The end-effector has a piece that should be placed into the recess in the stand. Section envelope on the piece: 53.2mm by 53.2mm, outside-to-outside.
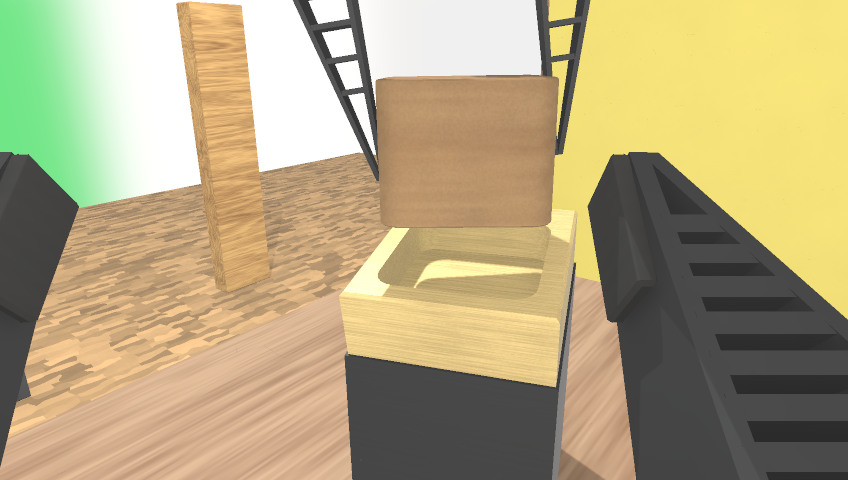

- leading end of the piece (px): (463, 206)
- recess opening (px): (468, 251)
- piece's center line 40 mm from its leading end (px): (463, 87)
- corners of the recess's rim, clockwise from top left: (419, 213), (553, 224), (535, 302), (370, 282)
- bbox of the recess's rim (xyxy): [370, 213, 553, 302]
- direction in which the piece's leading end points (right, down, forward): [0.01, 0.95, 0.30]
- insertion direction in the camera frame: [0.06, 0.88, 0.47]
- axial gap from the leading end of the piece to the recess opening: 17.4 mm
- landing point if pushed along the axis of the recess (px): (464, 250)
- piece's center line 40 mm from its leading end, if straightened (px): (459, 90)

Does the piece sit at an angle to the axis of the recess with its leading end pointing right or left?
left

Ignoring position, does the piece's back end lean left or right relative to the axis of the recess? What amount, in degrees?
right, 2 degrees

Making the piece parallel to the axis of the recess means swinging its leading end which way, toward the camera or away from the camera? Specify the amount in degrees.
away, 11 degrees

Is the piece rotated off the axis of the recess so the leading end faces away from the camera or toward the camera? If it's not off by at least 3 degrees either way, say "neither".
toward

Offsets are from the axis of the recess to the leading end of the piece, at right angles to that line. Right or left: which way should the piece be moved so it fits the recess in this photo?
right

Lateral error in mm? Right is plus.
-1.5 mm

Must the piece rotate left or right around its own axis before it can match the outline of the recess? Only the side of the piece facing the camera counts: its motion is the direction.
left

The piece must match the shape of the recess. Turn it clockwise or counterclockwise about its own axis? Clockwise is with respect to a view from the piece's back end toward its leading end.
clockwise

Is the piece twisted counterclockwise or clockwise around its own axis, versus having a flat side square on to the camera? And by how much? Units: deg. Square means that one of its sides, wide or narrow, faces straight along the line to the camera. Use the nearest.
counterclockwise, 2 degrees
